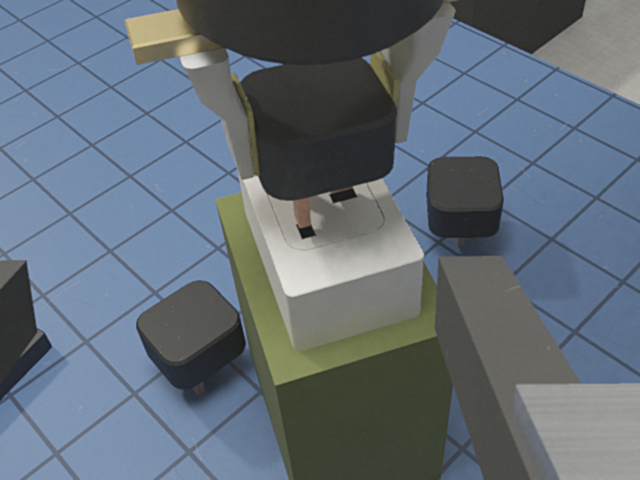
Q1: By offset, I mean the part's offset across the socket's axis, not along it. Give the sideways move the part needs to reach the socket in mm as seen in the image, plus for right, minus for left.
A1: +1 mm

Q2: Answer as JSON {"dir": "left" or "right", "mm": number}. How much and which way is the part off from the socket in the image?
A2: {"dir": "left", "mm": 1}

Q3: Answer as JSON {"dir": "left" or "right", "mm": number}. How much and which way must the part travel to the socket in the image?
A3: {"dir": "right", "mm": 1}

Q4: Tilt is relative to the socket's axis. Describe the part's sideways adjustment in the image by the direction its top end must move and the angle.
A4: Left, 2°
